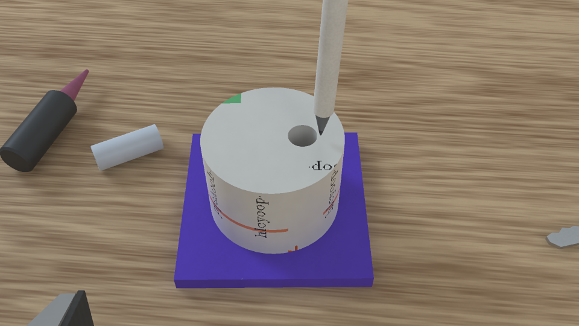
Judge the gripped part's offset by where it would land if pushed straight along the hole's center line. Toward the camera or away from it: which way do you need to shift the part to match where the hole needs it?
Away

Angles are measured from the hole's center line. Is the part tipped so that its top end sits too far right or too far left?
right

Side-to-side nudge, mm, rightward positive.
-7 mm

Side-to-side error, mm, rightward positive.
7 mm
